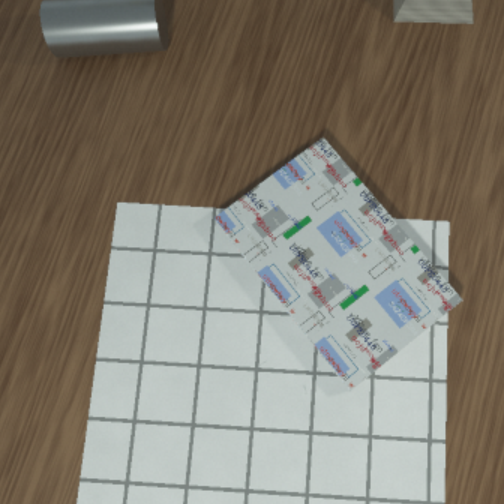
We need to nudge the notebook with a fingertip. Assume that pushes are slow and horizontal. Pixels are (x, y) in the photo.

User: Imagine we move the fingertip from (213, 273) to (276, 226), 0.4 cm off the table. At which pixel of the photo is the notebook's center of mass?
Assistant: (336, 260)

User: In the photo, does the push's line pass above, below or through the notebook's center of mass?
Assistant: Above it

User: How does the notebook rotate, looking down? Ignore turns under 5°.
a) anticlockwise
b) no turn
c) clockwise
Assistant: c
